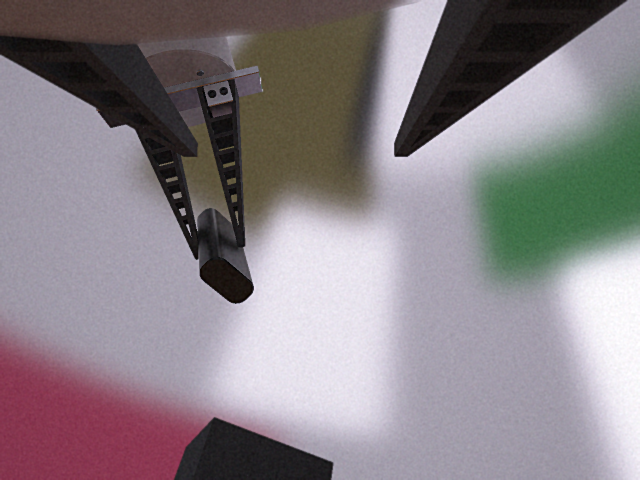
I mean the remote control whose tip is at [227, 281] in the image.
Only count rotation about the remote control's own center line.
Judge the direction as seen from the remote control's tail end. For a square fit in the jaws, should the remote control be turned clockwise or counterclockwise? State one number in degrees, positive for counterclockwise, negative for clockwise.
28
